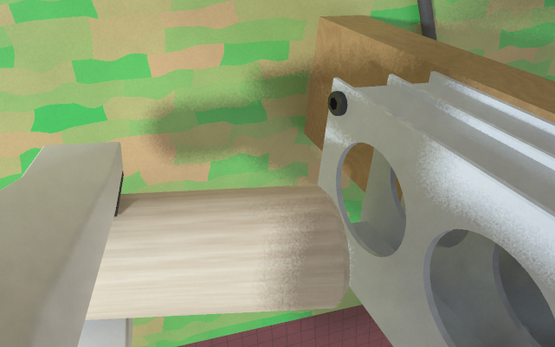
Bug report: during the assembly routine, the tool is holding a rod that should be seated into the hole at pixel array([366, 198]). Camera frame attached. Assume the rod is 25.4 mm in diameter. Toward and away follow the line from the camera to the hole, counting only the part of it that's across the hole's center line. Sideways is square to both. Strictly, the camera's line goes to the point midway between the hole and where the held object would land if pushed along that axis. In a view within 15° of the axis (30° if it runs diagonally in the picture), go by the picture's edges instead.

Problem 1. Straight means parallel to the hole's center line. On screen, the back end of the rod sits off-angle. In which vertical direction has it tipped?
Up
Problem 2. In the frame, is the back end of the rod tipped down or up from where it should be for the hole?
up
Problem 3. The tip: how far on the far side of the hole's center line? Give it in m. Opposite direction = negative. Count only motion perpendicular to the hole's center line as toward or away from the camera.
-0.0104
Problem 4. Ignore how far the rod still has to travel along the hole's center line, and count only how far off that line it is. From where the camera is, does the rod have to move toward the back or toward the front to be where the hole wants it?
back
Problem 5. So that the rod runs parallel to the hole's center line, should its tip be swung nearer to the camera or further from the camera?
Further
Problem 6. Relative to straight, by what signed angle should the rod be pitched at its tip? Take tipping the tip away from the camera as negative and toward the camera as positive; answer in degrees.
-10°
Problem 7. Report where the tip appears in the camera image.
(330, 242)
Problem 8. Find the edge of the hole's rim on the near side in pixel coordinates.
(402, 191)
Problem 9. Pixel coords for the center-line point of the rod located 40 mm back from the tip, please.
(147, 251)
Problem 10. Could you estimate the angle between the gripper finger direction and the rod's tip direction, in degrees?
90°
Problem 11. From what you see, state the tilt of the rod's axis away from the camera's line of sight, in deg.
73°
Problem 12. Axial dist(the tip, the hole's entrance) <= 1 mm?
No
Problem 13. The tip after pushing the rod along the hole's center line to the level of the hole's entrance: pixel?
(402, 233)
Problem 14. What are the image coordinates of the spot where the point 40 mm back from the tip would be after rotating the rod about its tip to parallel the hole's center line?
(149, 267)
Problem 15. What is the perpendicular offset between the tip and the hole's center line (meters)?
0.0137 m
